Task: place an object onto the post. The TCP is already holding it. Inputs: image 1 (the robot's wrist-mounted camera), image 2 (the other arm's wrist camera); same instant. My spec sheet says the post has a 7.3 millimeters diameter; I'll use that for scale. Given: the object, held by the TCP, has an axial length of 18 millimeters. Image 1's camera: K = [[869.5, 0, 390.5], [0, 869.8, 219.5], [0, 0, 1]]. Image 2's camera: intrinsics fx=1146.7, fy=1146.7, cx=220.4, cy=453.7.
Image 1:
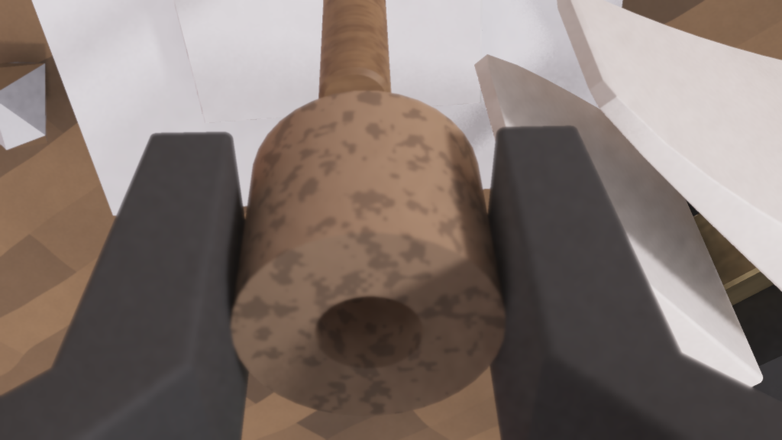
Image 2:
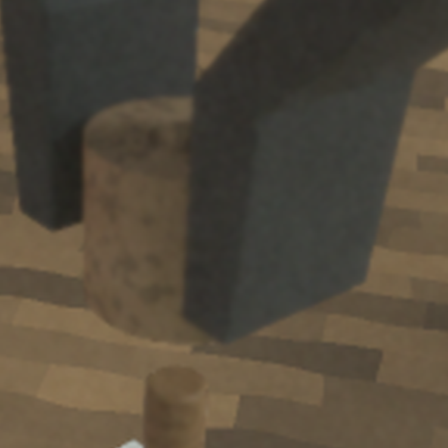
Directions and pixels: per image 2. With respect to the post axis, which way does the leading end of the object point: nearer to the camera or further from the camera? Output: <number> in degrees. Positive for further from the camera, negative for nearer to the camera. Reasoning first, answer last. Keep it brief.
If it were straight, the object would be seen about 59° from end-on
It's seen about 60° from end-on
Its tail end leans 60 - 59 = 1° further from the camera, so its leading end points nearer to the camera
So: -1
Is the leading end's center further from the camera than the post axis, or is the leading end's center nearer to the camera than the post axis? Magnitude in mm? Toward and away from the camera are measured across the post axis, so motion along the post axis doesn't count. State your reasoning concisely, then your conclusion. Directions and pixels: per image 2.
Image 2: leading end at (180, 294), post at (176, 381)
Image 1: leading end at (366, 185), post at (355, 101)
Let g be the gap along the axis, d the offset away from image 2's camera, and s the offset to the right in image 2
s ≈ 0.0 mm
In image 2 it looks 9.3 mm out along the axis: 0.82 g + 0.57 d = 9.3
In image 1 it looks 7.5 mm out along the axis: 0.57 g - 0.54 d - 0.63 s = 7.5
Solving: g = 12.1 mm, d = -1.1 mm
So: 1.1 mm nearer
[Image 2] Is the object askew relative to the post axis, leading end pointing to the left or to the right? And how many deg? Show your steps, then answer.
Leading end at (180, 294)
10 mm back along its center line: (185, 209)
If it were straight, that would be at (184, 209)
The difference has a component of 1.1 px to the right
At about 9.84 px/mm, that's 1.1 / 9.84 = 0.1 mm
Its tail end leans asin(0.1 / 10) = 1° that way, so its leading end points to the left
So: 1 degree left
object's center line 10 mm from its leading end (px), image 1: (367, 262)
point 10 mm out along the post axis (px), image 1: (355, 163)
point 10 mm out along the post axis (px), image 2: (179, 306)
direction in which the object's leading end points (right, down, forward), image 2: [-0.07, 0.79, 0.61]
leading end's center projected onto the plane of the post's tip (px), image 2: (176, 387)
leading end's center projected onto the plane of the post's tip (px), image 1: (364, 107)
